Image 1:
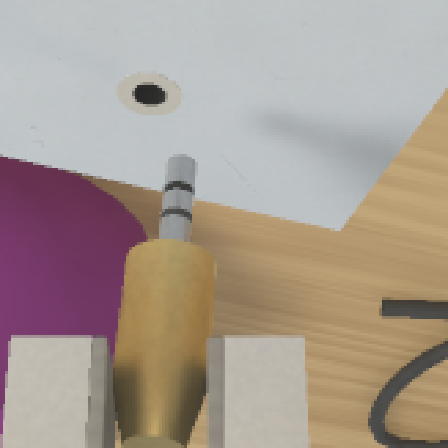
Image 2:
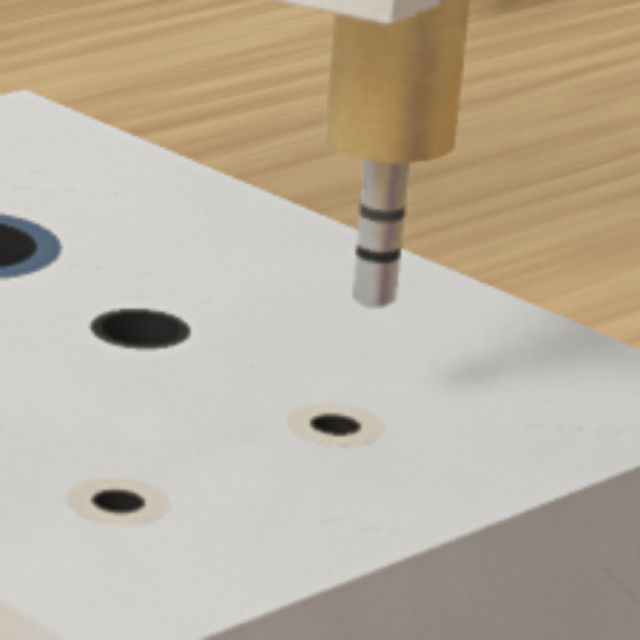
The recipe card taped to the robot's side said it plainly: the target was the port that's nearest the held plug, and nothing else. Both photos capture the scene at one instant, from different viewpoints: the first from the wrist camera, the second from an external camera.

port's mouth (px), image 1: (149, 94)
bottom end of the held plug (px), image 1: (182, 160)
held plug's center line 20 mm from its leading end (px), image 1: (166, 311)
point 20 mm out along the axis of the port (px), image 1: (134, 236)
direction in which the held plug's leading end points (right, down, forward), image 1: [0.07, -0.89, 0.45]
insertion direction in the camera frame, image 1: [0.06, -0.89, 0.45]
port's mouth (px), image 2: (335, 425)
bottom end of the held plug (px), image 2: (373, 302)
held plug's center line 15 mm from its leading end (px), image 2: (390, 127)
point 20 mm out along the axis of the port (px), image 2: (357, 194)
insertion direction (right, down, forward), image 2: [-0.01, 0.91, 0.42]
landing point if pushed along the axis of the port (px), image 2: (363, 406)
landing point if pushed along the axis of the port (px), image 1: (187, 97)
